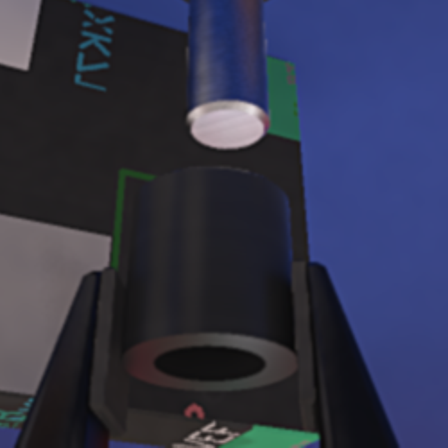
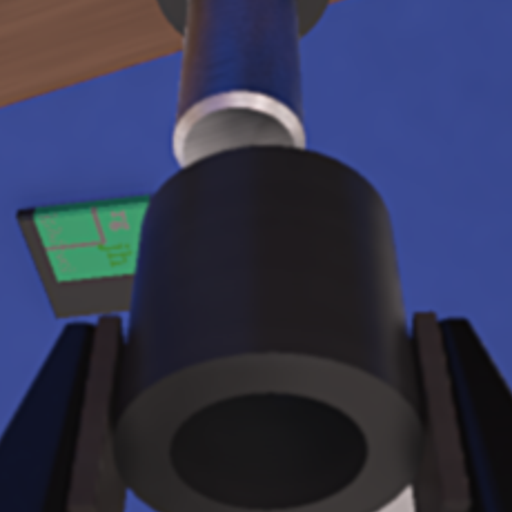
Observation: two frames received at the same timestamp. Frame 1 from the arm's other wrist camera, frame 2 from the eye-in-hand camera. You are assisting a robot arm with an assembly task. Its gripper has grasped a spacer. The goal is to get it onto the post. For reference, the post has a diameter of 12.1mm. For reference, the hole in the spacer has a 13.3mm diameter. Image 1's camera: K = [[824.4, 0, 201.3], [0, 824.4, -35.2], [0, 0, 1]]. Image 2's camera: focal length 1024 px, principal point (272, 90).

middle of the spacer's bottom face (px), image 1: (210, 204)
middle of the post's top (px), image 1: (227, 129)
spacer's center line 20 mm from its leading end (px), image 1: (209, 362)
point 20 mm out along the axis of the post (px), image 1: (229, 267)
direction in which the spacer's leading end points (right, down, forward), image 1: [0.01, -0.74, 0.68]
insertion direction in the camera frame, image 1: [0.01, -0.74, 0.68]
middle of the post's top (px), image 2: (239, 151)
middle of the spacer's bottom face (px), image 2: (266, 239)
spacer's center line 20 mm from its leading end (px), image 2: (268, 451)
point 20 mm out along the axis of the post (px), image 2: (235, 320)
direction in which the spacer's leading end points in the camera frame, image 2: [-0.01, -0.59, 0.80]
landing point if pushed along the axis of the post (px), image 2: (265, 151)
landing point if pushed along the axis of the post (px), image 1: (210, 130)

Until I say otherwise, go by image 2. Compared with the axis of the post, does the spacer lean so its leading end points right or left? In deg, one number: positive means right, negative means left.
0.0

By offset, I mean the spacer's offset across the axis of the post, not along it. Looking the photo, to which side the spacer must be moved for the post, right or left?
Left

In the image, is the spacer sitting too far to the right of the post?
Yes
